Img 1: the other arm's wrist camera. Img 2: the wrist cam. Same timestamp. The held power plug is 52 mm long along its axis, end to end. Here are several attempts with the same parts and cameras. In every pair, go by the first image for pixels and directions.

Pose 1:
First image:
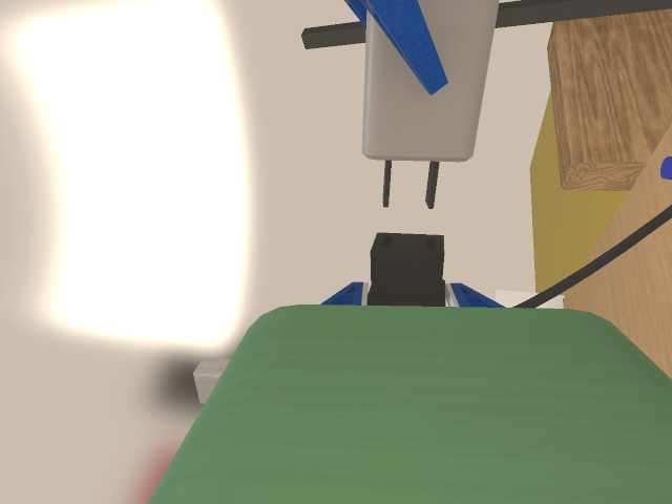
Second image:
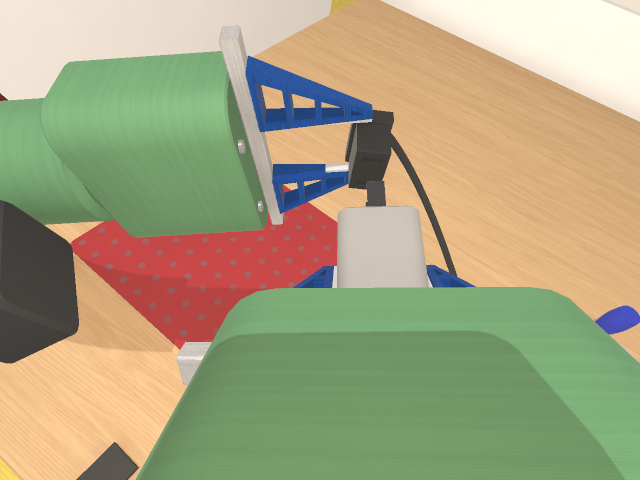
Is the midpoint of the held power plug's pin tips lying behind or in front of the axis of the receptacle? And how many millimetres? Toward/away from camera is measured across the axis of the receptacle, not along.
2.0 mm behind
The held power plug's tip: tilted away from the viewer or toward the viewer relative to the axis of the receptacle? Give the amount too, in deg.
2 degrees toward
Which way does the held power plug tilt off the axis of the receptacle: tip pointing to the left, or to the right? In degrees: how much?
4 degrees left
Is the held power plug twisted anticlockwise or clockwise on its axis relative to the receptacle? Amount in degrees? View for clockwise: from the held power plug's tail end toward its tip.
10 degrees anticlockwise
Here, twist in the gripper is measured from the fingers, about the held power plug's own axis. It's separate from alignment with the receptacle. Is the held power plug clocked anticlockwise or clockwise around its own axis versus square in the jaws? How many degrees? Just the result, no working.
0 degrees
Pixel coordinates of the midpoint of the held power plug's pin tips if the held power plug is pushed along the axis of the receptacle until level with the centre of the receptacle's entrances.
x=406, y=239
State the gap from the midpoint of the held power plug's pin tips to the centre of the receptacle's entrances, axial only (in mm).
11.0

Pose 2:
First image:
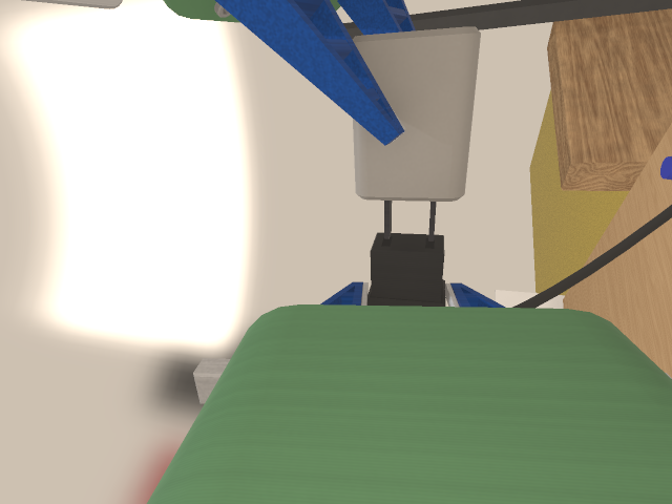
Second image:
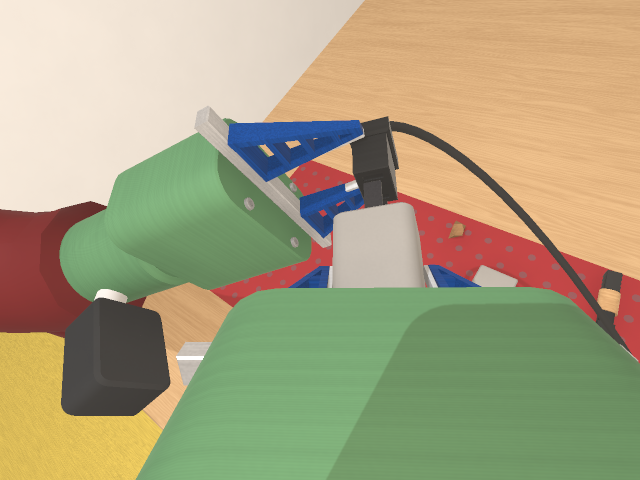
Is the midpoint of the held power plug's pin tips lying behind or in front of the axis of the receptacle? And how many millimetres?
0.3 mm in front
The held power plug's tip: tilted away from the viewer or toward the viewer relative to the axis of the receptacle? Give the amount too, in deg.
0 degrees
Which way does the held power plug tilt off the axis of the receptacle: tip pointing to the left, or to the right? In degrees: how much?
0 degrees
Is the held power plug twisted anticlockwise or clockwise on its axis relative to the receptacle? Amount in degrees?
0 degrees
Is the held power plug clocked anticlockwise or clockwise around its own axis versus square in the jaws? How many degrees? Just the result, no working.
15 degrees anticlockwise
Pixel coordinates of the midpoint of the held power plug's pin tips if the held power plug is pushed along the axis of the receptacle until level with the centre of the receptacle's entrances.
x=409, y=242
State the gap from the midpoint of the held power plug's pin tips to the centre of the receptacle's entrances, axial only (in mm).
2.0
